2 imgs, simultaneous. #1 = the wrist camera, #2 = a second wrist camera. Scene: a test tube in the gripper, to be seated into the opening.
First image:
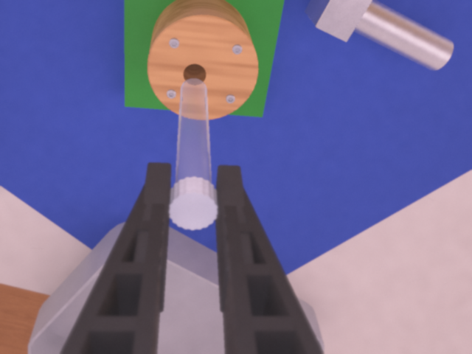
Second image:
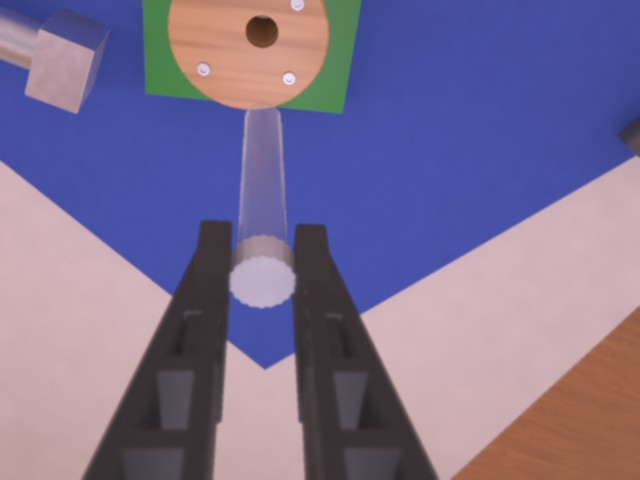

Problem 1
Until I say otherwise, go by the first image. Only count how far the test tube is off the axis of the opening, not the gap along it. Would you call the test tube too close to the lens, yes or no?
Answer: Yes
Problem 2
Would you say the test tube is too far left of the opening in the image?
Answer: Yes
